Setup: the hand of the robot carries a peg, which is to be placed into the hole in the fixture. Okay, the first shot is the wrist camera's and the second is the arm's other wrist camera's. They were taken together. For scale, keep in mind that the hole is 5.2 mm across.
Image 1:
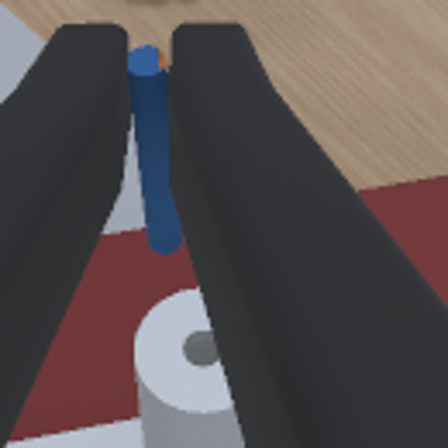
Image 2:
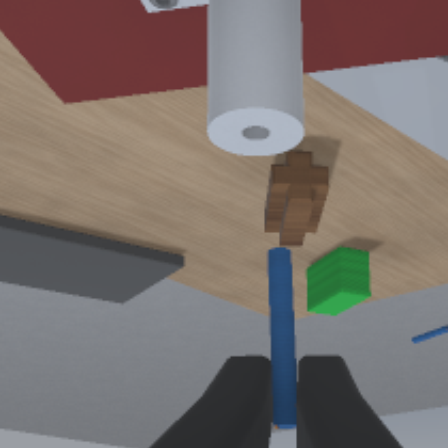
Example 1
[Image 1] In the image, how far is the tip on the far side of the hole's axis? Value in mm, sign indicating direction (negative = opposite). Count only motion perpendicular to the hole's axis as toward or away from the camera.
1
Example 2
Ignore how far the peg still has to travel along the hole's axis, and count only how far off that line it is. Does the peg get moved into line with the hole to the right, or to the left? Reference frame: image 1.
right
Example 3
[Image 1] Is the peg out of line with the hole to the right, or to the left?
left
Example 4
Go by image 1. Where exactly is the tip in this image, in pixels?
(165, 239)
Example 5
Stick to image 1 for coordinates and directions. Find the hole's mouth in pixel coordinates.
(203, 348)
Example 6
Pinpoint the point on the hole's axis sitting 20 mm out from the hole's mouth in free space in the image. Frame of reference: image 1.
(199, 258)
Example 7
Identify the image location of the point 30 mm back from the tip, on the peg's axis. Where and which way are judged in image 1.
(146, 67)
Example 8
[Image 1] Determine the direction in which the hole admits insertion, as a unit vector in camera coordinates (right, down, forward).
[0.02, 0.72, 0.69]
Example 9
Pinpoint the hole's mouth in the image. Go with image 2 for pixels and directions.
(256, 133)
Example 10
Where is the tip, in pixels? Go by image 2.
(279, 251)
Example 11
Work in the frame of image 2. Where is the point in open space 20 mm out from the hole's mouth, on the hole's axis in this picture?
(256, 234)
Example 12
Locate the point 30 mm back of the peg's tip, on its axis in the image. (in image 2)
(286, 420)
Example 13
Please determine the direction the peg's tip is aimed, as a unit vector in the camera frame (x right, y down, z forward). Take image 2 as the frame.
[-0.05, -0.95, 0.30]
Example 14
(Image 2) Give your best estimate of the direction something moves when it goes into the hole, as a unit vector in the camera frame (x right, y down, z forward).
[-0.03, -0.95, 0.30]
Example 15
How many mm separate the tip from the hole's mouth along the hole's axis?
23 mm
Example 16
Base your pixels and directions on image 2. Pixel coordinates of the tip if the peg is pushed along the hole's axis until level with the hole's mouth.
(277, 133)
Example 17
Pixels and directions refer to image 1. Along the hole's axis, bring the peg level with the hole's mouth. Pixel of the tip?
(173, 345)
